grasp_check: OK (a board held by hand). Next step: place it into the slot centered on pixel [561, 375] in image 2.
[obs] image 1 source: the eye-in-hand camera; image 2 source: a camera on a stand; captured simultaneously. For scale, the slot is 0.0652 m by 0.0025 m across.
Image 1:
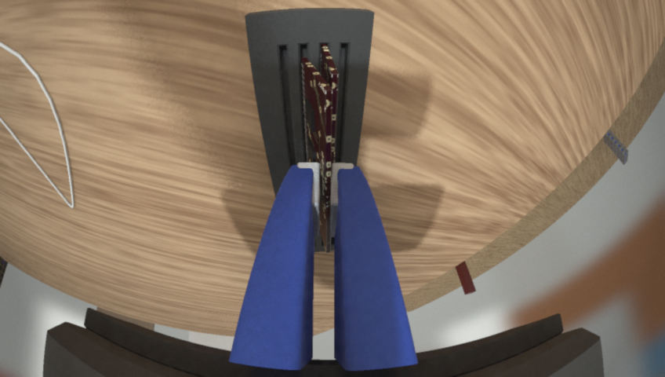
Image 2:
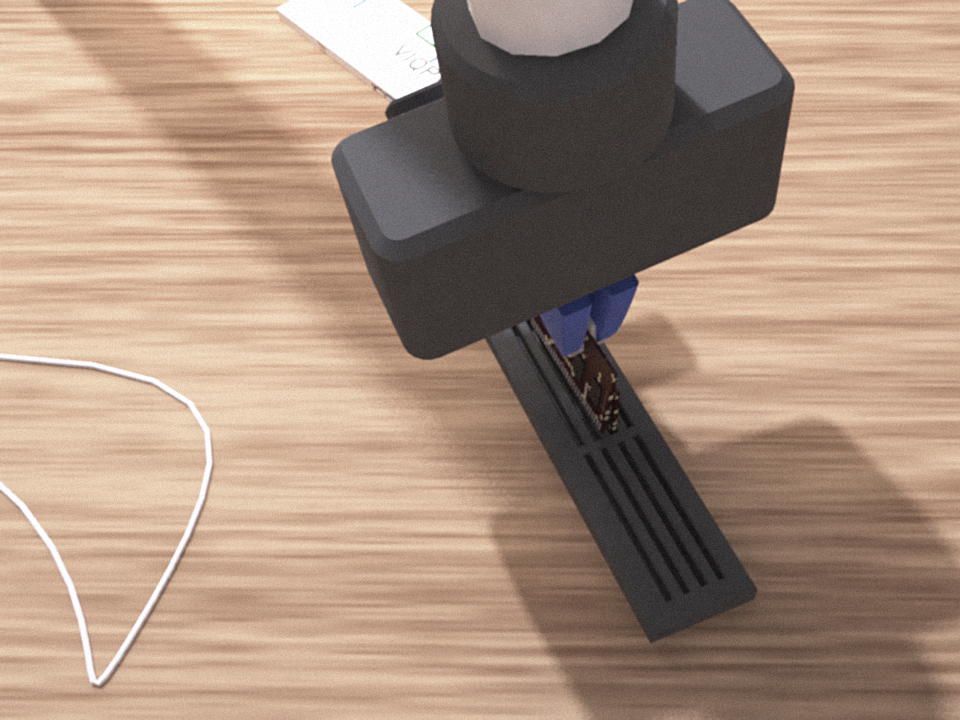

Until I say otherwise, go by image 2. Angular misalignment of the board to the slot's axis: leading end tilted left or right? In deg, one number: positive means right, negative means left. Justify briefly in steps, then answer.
Leading end at (565, 374)
10 mm back along its center line: (568, 356)
If it were straight, that would be at (566, 359)
The difference has a component of 2.3 px right
At about 2.6 px/mm, that's 2.3 / 2.6 = 0.9 mm
Its rear end leans asin(0.9 / 10) = 5° that way, so its leading end points left
Answer: -5
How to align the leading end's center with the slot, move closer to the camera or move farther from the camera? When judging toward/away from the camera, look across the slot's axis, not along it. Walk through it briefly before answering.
Image 2: leading end at (565, 374), slot at (561, 375)
Image 1: leading end at (307, 138), slot at (306, 124)
Let g be the gap along the axis, d the offset away from image 2's camera, and s the offset to the right in image 2
s ≈ 1.6 mm
In image 2 it looks 0.5 mm out along the axis: 0.59 g + 0.81 d = 0.5
In image 1 it looks 5.4 mm out along the axis: 0.56 g - 0.73 d + 0.4 s = 5.4
Solving: g = 4.8 mm, d = -2.9 mm
Answer: Farther
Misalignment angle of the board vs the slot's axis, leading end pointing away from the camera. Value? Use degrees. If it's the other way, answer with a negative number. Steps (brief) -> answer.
If it were straight, the board would be seen about 36° from end-on
It's seen about 45° from end-on
Its rear end leans 45 - 36 = 9° farther from the camera, so its leading end points closer to the camera
Answer: -9
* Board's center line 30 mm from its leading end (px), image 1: (326, 190)
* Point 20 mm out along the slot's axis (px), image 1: (308, 157)
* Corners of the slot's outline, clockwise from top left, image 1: (299, 45), (307, 45), (311, 179), (306, 180)
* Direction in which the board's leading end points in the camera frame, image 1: [-0.27, -0.66, 0.71]
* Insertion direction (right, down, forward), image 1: [-0.12, -0.73, 0.67]
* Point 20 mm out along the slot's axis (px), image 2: (562, 345)
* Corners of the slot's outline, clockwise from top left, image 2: (525, 318), (530, 316), (600, 437), (594, 439)
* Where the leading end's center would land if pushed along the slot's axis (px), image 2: (565, 381)
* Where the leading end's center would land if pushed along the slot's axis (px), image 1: (306, 131)
